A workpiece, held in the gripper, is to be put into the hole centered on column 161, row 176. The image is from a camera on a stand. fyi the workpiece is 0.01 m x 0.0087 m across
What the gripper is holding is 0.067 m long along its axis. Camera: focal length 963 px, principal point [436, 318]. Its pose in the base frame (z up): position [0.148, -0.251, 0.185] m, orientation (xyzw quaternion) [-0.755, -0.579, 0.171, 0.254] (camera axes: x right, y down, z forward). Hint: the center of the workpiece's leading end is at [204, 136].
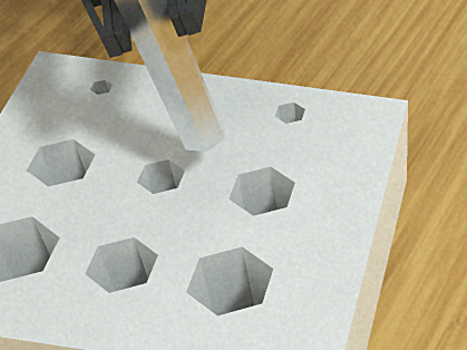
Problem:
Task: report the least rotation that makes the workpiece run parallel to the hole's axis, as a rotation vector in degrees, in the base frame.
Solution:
[-10, 4, 0]
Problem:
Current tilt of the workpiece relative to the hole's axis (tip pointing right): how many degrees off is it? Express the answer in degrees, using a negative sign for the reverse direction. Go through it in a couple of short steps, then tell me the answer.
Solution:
Tip at [204, 136]
30 mm back along its center line: [151, 18]
If it were straight, that would be at [179, 19]
The difference has a component of 26.7 px left
At about 5.42 px/mm, that's 26.7 / 5.42 = 4.9 mm
Its tail end leans asin(4.9 / 30) = 9° that way, so its tip points right
Answer: +9
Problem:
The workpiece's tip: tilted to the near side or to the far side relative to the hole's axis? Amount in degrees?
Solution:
Near side, 5°
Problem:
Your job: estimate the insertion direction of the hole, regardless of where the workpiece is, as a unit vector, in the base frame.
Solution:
[0.00, 0.00, -1.00]
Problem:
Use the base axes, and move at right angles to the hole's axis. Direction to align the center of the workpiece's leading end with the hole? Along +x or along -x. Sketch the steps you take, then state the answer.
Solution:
Move right ≈ -11.0 mm, along [-0.05, 1.00, 0.00]
Move to the far side ≈ 2.0 mm, along [-1.00, -0.05, 0.00]
x: -11.0 × -0.05 + 2.0 × -1.0 = -1.4 mm
Answer: -x
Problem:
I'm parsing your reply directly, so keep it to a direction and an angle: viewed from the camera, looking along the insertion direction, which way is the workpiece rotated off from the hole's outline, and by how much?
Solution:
counterclockwise 24°
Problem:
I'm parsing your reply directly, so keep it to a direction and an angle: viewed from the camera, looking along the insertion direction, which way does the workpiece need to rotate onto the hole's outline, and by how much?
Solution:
clockwise 24°
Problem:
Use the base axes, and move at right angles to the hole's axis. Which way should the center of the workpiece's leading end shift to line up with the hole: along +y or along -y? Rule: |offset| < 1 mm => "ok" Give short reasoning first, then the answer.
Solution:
Move right ≈ -11.0 mm, along [-0.05, 1.00, 0.00]
Move to the far side ≈ 2.0 mm, along [-1.00, -0.05, 0.00]
y: -11.0 × 1.0 + 2.0 × -0.05 = -11.1 mm
Answer: -y
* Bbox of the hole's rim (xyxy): [137, 160, 184, 193]
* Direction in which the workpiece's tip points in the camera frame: [0.14, 0.60, 0.79]
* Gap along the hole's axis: 10.9 mm
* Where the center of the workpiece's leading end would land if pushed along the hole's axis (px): [212, 172]
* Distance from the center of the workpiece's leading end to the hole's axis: 11.1 mm
